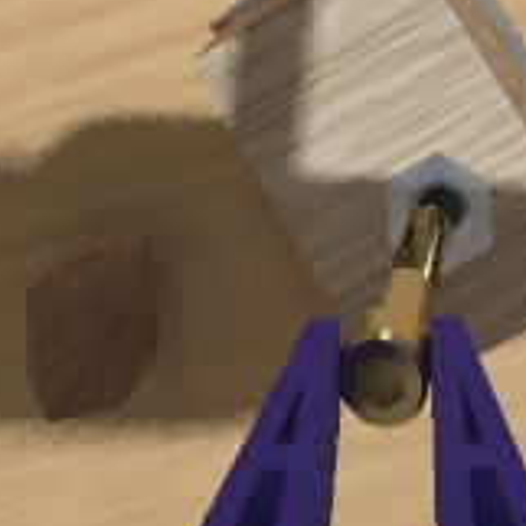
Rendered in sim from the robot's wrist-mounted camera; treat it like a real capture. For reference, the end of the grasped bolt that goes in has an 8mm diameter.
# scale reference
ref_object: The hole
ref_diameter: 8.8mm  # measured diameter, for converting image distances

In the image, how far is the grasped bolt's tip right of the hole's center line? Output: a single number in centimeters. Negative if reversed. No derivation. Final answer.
-0.14
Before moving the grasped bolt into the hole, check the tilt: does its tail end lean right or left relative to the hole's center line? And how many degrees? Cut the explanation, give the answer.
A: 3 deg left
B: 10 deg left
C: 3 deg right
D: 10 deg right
A
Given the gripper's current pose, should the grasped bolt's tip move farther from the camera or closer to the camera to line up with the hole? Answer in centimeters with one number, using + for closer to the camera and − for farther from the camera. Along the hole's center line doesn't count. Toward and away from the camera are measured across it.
-0.06
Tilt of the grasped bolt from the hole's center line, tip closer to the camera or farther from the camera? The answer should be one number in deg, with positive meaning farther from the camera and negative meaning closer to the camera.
3
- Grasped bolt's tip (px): (429, 227)
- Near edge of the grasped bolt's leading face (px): (433, 206)
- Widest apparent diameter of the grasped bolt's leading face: 45 px
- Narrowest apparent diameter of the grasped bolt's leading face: 41 px
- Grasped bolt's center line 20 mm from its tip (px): (411, 286)
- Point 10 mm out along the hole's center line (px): (434, 244)
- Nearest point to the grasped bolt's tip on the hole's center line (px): (436, 233)
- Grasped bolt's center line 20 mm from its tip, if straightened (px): (416, 295)
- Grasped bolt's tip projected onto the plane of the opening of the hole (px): (433, 209)
